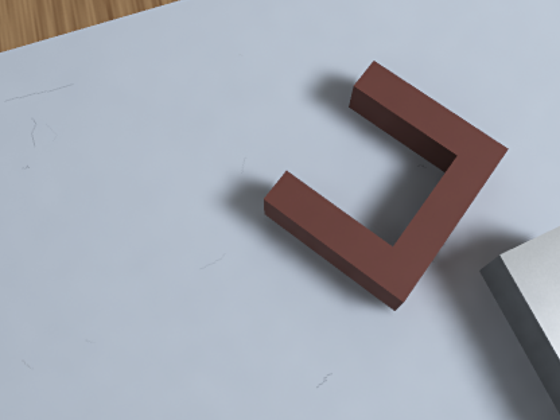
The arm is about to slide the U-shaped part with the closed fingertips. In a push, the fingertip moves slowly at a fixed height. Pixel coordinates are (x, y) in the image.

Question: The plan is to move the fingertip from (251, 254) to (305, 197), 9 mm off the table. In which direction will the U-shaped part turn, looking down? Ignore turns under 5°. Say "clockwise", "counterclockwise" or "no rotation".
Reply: clockwise
